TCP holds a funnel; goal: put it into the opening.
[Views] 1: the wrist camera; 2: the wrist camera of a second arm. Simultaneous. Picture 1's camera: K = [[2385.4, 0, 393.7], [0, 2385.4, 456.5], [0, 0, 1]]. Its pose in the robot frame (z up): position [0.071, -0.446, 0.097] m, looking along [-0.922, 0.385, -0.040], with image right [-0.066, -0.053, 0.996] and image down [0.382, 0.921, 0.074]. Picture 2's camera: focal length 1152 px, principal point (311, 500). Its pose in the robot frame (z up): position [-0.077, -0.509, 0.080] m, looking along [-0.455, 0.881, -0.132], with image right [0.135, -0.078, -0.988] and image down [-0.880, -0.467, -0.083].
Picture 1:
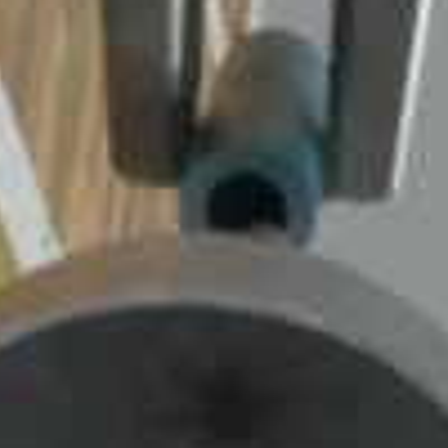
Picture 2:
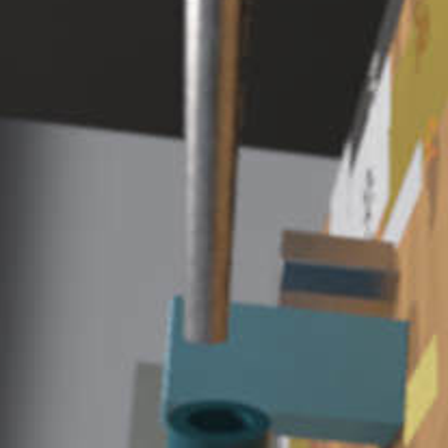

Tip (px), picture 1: (261, 254)
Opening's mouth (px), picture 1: (245, 213)
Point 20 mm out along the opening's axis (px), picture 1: (230, 284)
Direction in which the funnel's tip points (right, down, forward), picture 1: [0.01, -0.39, 0.92]
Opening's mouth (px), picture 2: (219, 420)
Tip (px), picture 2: (205, 337)
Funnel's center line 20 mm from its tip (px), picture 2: (211, 159)
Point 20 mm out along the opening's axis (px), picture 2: (226, 254)
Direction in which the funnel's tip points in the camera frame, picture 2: [-0.07, 0.88, 0.46]
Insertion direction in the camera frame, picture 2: [-0.07, 0.88, 0.46]
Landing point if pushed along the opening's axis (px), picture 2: (203, 418)
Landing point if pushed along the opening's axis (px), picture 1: (267, 219)
